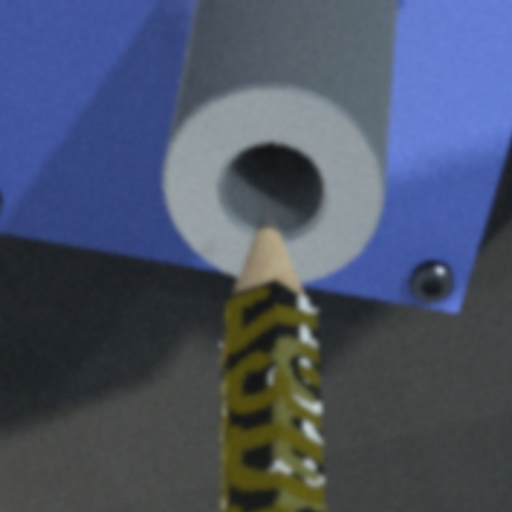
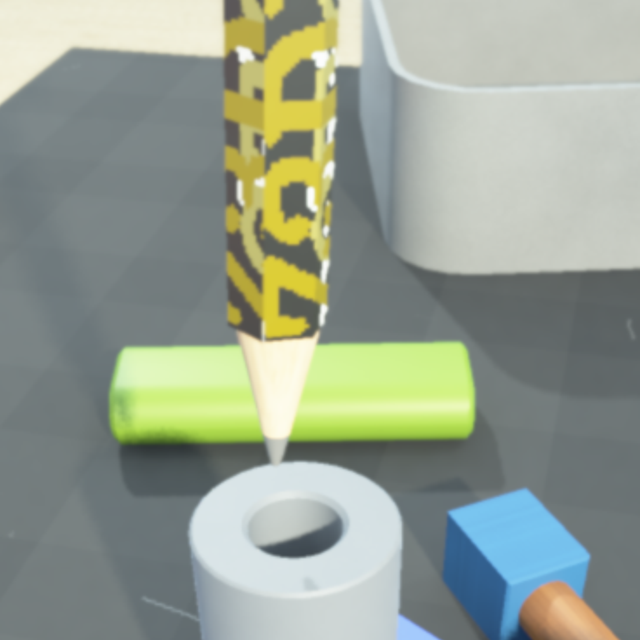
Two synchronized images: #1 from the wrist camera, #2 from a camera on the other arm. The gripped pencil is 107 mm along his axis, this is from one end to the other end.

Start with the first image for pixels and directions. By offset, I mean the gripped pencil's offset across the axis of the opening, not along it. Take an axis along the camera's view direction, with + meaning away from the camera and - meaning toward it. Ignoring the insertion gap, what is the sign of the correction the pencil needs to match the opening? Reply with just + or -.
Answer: +
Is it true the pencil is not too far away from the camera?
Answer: Yes
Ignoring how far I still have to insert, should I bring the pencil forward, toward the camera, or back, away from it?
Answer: I should bring it back.
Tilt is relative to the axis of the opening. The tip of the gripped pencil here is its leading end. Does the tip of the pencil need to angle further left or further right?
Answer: Further right
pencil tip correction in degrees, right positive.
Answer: 5.3
